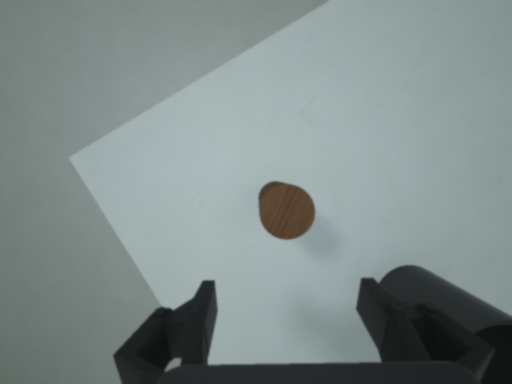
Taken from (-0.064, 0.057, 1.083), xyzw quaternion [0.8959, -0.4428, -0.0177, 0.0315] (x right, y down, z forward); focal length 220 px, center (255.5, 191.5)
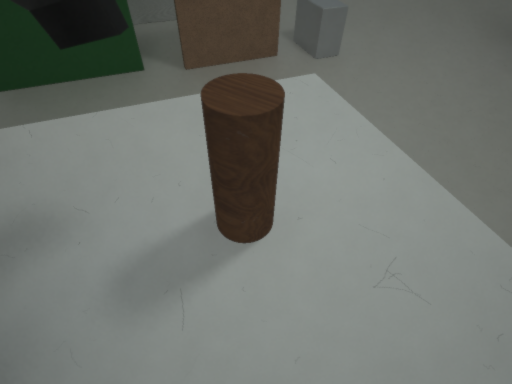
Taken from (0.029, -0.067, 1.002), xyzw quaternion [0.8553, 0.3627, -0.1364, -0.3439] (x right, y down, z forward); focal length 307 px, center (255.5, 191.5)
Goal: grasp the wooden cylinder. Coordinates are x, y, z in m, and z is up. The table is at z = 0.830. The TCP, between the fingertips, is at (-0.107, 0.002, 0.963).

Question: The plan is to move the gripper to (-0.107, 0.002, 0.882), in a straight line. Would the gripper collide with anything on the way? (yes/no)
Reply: no
